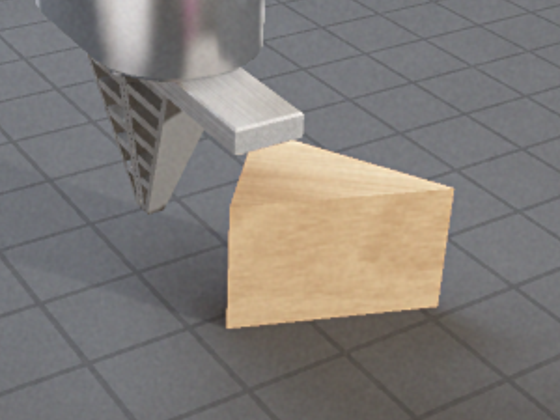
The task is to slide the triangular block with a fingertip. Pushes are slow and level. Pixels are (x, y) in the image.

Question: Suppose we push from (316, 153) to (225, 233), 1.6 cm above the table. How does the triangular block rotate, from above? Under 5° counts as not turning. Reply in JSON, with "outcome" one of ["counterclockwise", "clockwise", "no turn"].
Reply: {"outcome": "counterclockwise"}
